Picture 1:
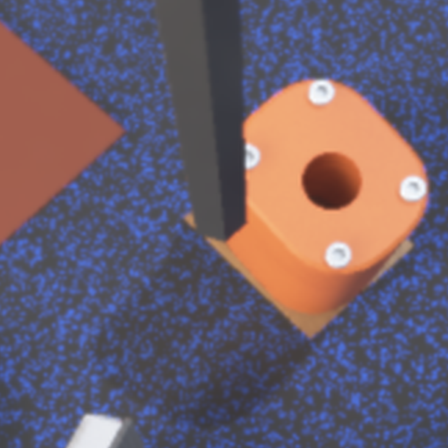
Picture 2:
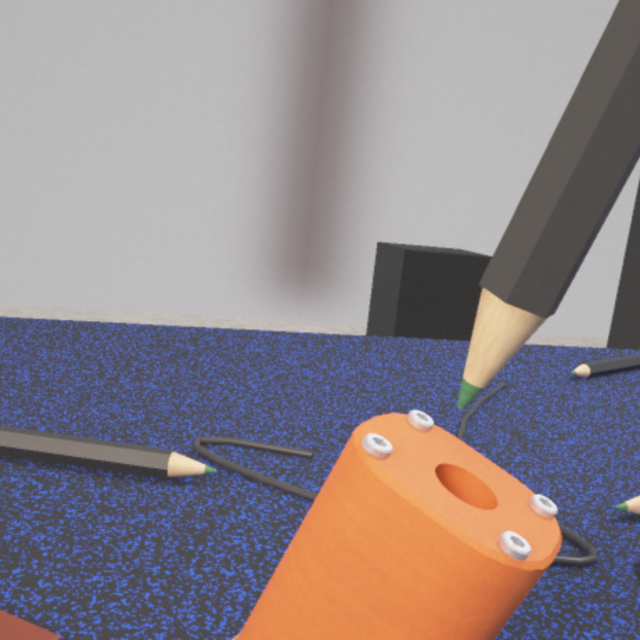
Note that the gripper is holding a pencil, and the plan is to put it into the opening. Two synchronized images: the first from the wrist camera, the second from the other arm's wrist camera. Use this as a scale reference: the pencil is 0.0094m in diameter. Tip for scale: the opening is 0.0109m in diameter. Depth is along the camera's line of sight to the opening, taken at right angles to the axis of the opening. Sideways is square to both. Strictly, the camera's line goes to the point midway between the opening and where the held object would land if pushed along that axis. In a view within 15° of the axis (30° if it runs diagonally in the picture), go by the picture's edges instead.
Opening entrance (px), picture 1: (331, 181)
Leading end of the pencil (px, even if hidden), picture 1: (221, 236)
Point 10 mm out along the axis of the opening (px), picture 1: (338, 167)
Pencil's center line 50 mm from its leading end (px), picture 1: (211, 144)
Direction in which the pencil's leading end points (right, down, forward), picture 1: [0.06, 0.24, 0.97]
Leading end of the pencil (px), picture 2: (460, 407)
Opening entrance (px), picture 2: (466, 486)
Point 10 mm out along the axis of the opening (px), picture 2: (500, 434)
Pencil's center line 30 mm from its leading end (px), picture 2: (586, 165)
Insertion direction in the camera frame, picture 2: [-0.43, 0.82, 0.39]
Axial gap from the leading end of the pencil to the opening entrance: 18.7 mm
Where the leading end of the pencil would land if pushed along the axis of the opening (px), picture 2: (387, 525)
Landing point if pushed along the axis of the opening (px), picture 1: (217, 258)
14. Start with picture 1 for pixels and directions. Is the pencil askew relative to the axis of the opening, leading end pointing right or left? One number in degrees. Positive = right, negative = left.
3
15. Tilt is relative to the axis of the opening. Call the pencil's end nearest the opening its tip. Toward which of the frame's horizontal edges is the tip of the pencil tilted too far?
Toward the bottom edge
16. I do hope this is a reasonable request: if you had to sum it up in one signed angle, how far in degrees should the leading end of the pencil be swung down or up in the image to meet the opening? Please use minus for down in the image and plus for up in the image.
+2°
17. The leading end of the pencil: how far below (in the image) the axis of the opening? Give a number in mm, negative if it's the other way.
14.0
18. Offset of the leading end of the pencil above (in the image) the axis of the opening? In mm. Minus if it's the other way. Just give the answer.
-14.0
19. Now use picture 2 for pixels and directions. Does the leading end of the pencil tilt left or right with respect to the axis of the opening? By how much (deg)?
Right, 4 degrees
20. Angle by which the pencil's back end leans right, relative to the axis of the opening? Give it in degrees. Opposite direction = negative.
-4
